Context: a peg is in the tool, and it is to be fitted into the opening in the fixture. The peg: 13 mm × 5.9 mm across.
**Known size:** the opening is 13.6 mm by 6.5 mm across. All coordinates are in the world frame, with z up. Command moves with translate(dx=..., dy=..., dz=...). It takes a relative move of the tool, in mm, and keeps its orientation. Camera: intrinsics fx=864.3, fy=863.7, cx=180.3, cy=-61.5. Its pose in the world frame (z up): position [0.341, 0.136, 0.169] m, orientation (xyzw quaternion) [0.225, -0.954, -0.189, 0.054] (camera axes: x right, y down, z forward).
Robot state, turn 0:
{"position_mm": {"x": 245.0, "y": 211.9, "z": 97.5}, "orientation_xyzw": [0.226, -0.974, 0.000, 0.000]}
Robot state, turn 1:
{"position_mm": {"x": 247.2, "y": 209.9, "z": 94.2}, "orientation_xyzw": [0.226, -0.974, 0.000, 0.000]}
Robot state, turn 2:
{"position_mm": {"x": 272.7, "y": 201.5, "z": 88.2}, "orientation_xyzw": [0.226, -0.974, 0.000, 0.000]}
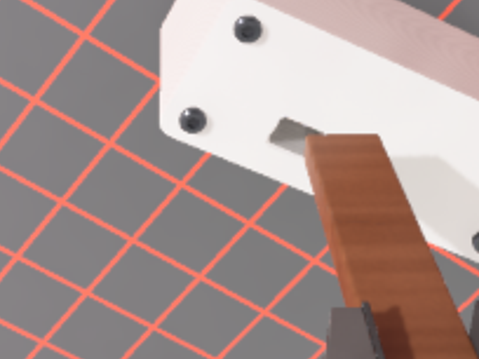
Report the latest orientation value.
[0.226, -0.974, 0.000, 0.000]
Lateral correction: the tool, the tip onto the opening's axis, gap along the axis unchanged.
translate(dx=-0.8, dy=9.6, dz=0.0)
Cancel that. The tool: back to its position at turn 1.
translate(dx=-25.5, dy=8.4, dz=6.0)
